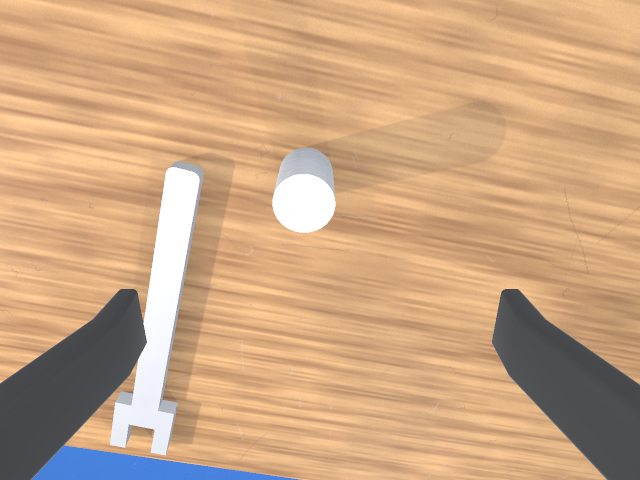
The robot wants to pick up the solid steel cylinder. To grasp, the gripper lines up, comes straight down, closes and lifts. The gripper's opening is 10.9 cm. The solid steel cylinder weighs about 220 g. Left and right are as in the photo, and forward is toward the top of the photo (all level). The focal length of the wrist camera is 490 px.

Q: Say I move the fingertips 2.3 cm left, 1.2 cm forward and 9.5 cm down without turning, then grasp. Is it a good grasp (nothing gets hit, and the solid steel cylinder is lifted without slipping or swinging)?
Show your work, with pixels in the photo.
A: Open fingertips: [155, 181] and [385, 181]
Their height above the table: 3.0 cm
Way in: clear.
The fingers overlap it by 1.4 cm from their tips.
Width at the pads: 2.8 cm
Once gripped, the pads press on it head-on.
Weight: about 220 g
Center of mass: [305, 187], 0.6 cm horizontally from the middle of where it's gripped
The pads can hold that.
Answer: Yes
